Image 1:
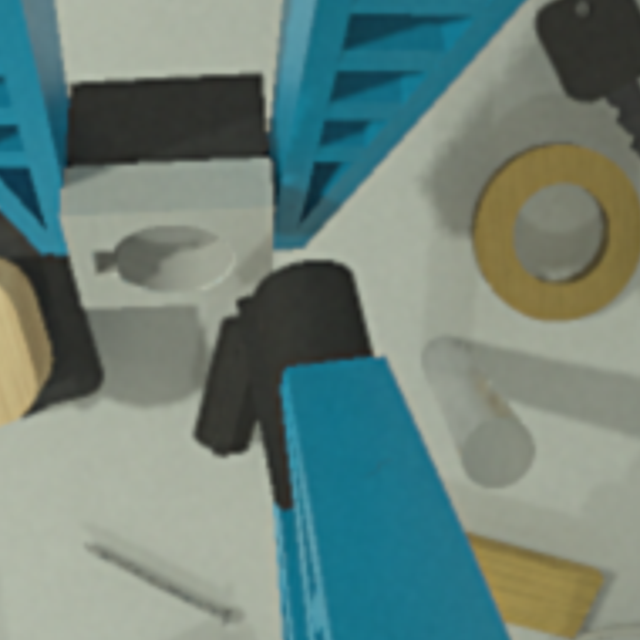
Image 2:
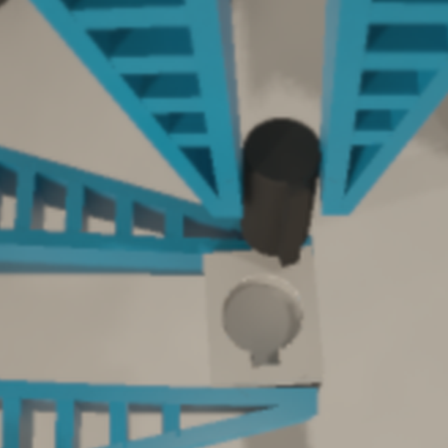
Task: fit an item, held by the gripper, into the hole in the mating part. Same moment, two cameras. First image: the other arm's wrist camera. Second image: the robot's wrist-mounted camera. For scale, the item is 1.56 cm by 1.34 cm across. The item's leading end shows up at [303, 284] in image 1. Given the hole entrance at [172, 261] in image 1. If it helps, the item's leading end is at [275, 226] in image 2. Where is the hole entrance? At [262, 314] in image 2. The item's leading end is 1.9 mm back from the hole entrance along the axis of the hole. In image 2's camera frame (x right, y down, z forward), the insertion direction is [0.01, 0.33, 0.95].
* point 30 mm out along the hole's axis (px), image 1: [173, 481]
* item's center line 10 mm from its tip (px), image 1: [318, 353]
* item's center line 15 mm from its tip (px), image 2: [279, 188]
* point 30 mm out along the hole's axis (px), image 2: [261, 270]
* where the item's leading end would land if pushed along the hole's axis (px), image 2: [275, 229]
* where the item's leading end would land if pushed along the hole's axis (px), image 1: [302, 272]
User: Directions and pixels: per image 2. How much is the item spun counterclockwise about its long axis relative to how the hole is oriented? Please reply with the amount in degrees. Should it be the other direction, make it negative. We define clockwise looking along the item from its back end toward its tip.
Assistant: 14
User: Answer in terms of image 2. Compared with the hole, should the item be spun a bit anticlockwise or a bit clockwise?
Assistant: clockwise
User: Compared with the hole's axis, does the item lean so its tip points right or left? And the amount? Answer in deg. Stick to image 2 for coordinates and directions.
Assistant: 2° left
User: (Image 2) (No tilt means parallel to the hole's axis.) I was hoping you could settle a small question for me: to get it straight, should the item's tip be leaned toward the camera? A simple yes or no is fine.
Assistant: No
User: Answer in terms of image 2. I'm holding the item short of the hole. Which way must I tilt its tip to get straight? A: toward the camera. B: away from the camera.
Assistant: B
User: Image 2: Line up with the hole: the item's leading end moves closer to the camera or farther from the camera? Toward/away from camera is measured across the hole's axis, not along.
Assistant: closer
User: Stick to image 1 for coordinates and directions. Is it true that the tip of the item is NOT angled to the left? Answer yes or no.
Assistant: no
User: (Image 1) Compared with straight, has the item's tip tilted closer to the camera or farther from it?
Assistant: Closer to the camera.
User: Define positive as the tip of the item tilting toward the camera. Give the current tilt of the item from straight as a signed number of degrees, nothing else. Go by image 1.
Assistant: 3
